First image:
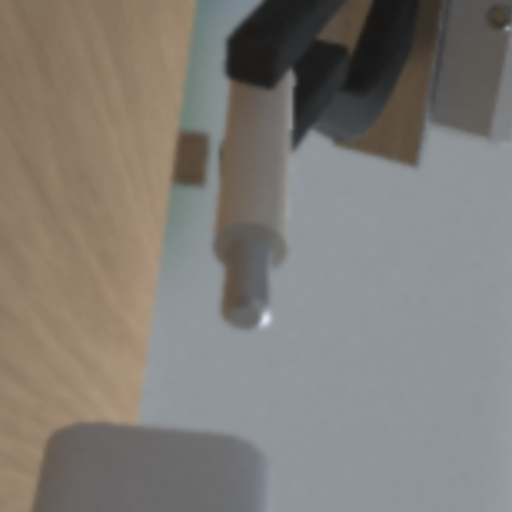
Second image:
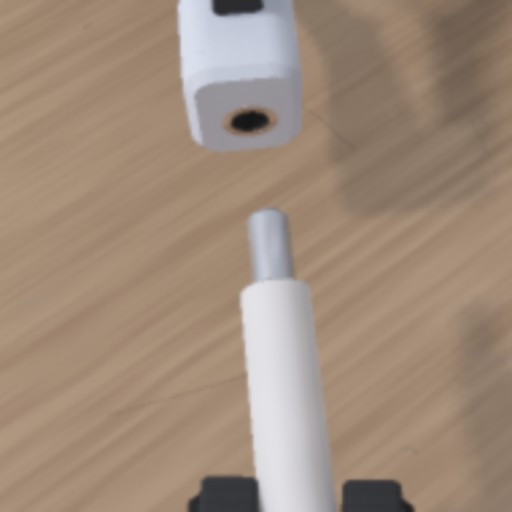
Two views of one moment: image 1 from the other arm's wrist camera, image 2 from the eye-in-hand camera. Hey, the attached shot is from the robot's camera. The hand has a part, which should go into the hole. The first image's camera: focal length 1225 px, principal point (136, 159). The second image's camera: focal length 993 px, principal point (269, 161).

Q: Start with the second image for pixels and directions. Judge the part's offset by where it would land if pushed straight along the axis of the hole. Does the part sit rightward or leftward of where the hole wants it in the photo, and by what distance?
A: Rightward, 1.1 mm
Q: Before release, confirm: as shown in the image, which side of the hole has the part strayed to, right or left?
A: Right
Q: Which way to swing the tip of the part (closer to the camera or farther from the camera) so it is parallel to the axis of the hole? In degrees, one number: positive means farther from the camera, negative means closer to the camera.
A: 0
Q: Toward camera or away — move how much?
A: 9.0 mm away from the camera.
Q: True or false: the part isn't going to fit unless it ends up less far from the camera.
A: False
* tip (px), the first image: (245, 318)
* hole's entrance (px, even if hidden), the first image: (143, 466)
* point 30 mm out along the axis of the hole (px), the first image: (173, 255)
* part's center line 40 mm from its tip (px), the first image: (260, 99)
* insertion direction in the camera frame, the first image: [-0.12, 0.65, -0.75]
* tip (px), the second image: (267, 214)
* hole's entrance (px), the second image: (249, 121)
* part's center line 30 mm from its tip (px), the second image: (291, 444)
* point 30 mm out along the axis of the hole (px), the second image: (268, 310)
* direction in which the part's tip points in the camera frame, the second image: [-0.09, -0.87, 0.49]
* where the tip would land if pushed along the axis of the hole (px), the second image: (254, 87)
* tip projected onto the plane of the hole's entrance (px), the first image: (234, 469)
